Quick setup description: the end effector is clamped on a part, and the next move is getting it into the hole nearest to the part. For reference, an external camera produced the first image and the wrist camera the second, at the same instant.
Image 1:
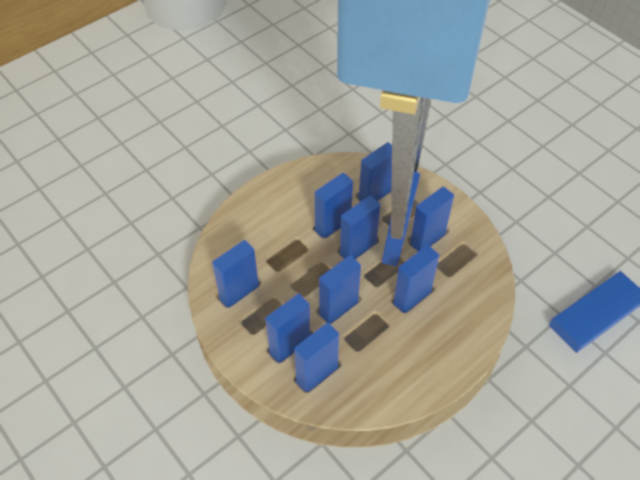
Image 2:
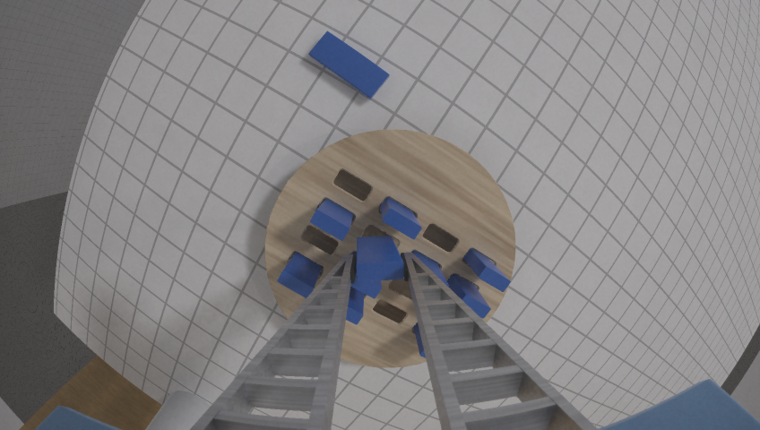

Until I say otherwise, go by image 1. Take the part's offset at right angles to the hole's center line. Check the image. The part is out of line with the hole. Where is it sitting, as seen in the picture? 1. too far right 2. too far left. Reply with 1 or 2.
1
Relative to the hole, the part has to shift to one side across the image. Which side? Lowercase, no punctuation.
left
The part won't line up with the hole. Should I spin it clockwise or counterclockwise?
Spin it 34° clockwise.
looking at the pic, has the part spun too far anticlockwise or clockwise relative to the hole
anticlockwise
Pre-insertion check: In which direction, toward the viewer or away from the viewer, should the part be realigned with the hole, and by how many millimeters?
Toward the viewer, 3.5 mm
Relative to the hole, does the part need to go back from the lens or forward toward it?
Forward toward the lens, 3.5 mm.
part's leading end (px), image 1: (393, 248)
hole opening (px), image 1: (385, 268)
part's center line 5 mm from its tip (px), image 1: (394, 243)
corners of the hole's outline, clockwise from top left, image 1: (362, 274), (393, 250), (407, 263), (376, 287)
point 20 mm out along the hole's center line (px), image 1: (387, 246)
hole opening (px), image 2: (380, 239)
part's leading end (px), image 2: (374, 243)
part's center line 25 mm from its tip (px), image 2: (376, 254)
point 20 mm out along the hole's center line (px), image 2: (381, 249)
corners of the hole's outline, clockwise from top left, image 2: (369, 223), (400, 241), (391, 255), (360, 237)
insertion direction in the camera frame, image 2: [-0.03, -0.21, 0.98]
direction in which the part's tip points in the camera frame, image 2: [-0.06, -0.15, 0.99]
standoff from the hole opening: 14.6 mm
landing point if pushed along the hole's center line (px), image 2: (374, 236)
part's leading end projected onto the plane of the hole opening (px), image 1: (391, 264)
